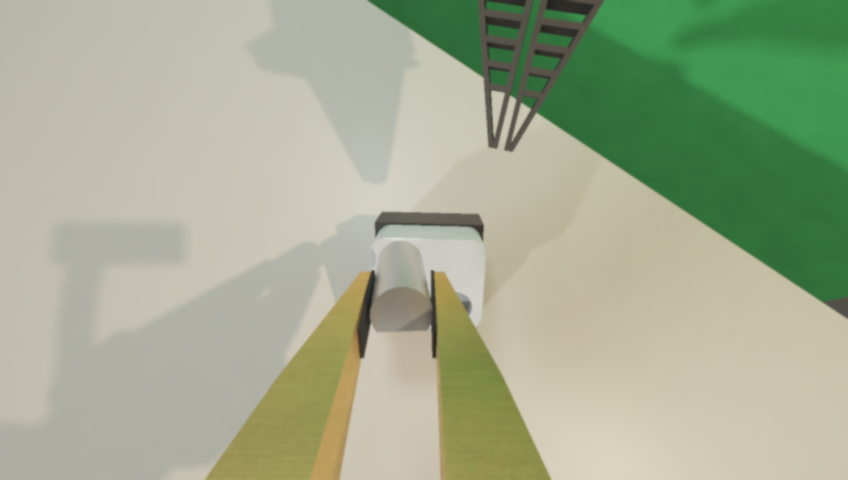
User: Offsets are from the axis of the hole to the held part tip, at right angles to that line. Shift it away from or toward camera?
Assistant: Away
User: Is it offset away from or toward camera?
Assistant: Toward
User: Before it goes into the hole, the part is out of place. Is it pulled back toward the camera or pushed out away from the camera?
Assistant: Pulled back
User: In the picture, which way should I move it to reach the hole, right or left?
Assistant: right
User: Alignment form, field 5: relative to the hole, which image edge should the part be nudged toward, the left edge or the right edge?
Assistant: Right edge
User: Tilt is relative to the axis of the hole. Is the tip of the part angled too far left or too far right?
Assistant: Too far left
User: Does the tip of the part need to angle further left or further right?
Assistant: Further right
